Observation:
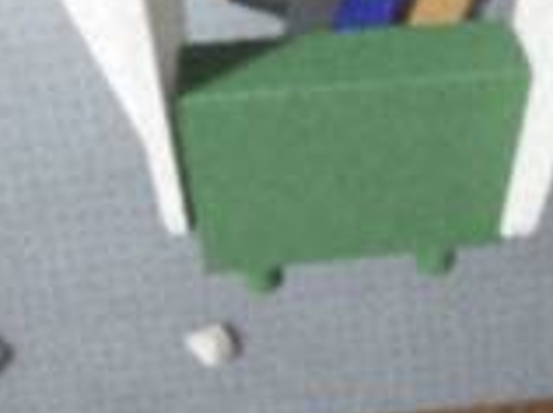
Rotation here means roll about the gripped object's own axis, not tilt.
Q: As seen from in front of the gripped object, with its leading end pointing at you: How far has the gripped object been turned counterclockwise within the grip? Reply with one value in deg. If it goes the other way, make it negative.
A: -7.3
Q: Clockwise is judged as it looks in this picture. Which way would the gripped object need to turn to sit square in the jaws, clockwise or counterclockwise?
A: clockwise
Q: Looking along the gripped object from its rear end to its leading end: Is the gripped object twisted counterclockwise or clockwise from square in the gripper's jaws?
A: counterclockwise
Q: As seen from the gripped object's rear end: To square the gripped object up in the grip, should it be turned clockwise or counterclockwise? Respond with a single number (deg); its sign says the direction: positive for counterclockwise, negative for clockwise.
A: -7.3
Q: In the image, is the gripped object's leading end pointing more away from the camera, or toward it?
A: away
